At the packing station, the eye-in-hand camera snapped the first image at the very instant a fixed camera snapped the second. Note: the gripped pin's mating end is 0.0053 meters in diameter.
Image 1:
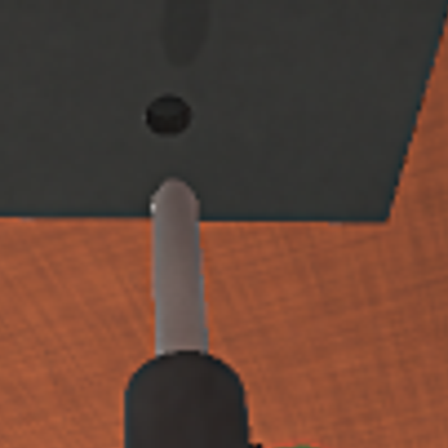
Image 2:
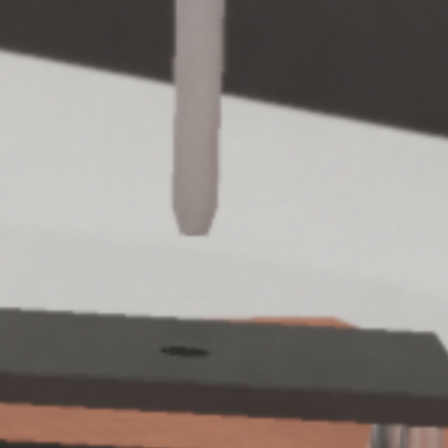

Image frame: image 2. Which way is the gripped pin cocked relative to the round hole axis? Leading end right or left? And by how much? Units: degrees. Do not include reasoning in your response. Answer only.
2 degrees right
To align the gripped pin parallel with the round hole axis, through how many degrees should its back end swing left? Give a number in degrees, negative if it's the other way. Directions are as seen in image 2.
-2
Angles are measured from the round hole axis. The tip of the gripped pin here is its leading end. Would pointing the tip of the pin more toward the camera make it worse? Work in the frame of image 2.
Yes
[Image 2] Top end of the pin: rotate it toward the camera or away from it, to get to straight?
Toward
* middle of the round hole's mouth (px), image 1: (168, 116)
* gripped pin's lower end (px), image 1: (173, 192)
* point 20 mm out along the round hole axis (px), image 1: (175, 229)
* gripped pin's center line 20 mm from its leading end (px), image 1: (178, 285)
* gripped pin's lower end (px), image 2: (194, 234)
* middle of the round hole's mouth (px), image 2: (185, 351)
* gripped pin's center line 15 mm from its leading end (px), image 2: (197, 102)
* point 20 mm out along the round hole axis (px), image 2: (197, 179)
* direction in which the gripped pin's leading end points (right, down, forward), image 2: [-0.03, 1.00, 0.06]
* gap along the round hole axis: 13.6 mm
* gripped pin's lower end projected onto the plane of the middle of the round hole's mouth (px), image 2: (186, 351)
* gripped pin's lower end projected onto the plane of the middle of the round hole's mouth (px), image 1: (168, 116)
